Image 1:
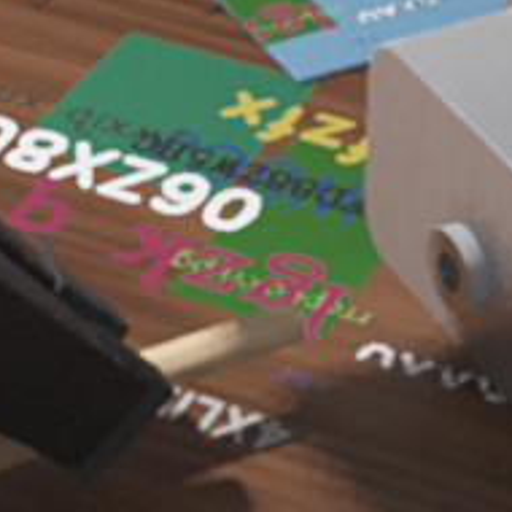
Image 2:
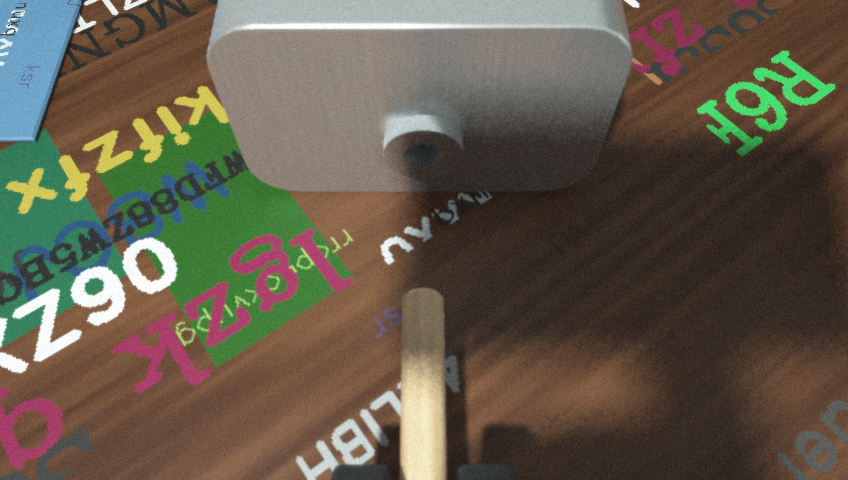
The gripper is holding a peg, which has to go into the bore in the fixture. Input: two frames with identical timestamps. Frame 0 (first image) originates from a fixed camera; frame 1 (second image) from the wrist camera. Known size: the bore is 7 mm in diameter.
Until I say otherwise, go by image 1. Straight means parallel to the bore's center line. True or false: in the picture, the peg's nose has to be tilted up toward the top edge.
False
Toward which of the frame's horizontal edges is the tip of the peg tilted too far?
Toward the top edge
